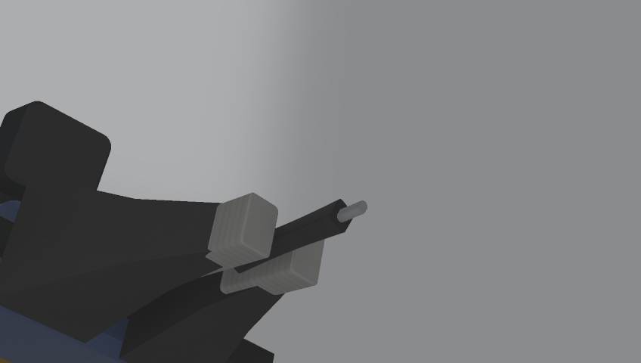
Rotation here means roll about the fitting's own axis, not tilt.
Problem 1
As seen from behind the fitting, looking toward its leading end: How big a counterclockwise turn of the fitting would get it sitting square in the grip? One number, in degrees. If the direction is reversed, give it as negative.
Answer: -24

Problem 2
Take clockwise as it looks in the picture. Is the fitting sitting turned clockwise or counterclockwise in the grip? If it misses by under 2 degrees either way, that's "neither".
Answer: Clockwise

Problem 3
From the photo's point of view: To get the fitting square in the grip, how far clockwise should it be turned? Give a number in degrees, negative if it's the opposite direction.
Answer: -24

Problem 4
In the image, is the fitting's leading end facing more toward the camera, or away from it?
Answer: Toward
